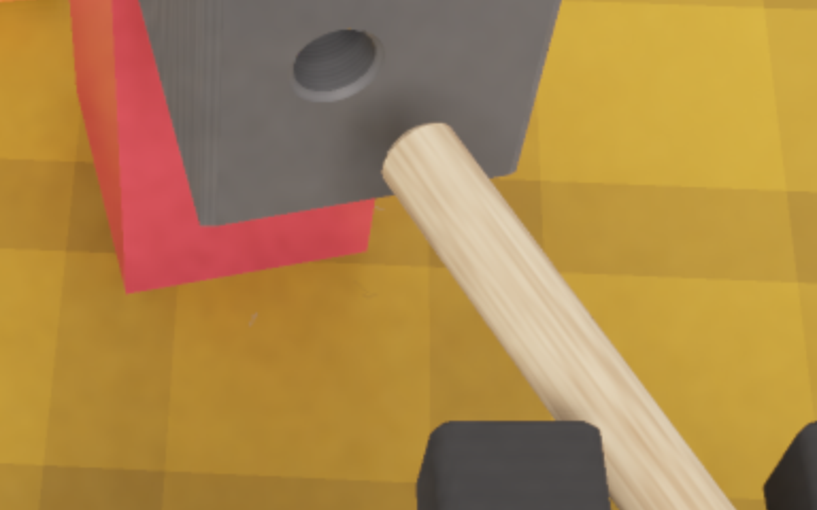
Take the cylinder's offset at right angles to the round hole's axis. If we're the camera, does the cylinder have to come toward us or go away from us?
toward us

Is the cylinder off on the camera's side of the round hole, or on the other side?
the other side

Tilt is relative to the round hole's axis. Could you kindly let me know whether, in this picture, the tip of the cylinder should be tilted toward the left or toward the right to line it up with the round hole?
The tip should be tilted toward the right.

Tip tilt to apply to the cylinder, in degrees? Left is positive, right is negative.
-14.1°

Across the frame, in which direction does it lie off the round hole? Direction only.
right

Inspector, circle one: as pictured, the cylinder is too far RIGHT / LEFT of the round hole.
Right

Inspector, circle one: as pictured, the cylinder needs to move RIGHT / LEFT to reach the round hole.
Left
